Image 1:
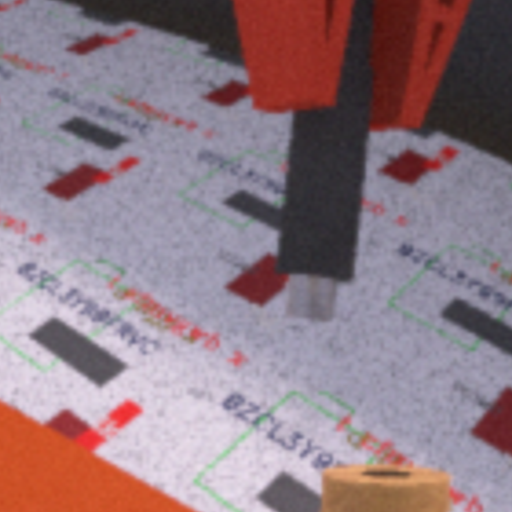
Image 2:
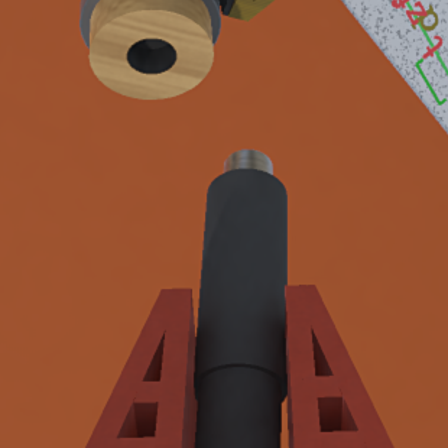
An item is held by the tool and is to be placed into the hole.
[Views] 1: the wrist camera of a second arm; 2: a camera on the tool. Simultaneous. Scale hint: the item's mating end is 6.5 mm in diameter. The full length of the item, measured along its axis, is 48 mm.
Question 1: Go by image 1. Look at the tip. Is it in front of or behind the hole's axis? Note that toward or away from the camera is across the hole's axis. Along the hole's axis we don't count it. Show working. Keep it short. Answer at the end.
Image 1: tip at (308, 319), hole at (386, 473)
Image 2: tip at (248, 165), hole at (151, 56)
Let g be the gap along the axis, d the offset away from image 1's camera, and s the offset to the right in image 1
s ≈ -10.8 mm
In image 1 it looks 19.2 mm out along the axis: 0.99 g + 0.14 d + 0.01 s = 19.2
In image 2 it looks 14.6 mm out along the axis: 0.69 g + 0.62 d - 0.37 s = 14.6
Solving: g = 20.3 mm, d = -5.5 mm
So: in front
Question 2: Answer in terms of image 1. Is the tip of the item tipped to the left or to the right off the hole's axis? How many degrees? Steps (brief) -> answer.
Tip at (308, 319)
20 mm back along its center line: (326, 167)
If it were straight, that would be at (306, 166)
The difference has a component of 19.6 px to the right
At about 7.66 px/mm, that's 19.6 / 7.66 = 2.6 mm
Its tail end leans asin(2.6 / 20) = 7° that way, so its tip points to the left
So: left, 7°
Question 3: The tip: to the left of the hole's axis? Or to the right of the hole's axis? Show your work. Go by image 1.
Tip at (308, 319), hole at (386, 473)
Gap along the axis ≈ 20.3 mm
Pushed straight in, it lands at (305, 477)
Its miss has a component of 80.9 px to the left
Scale that way ≈ 7.48 px/mm
Offset = 80.9 / 7.48 = 10.8 mm
So: left
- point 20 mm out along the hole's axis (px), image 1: (390, 324)
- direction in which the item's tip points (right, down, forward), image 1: [-0.13, 0.99, 0.10]
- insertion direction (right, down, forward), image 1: [0.00, 1.00, 0.07]
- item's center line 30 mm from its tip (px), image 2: (241, 361)
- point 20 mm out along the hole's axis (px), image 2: (154, 163)
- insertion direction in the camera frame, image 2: [-0.10, -0.72, 0.69]
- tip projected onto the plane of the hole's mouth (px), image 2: (236, 58)
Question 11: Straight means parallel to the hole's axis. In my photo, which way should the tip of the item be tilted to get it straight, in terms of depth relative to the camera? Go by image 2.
Toward the camera
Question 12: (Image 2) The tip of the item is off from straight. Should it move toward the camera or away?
toward
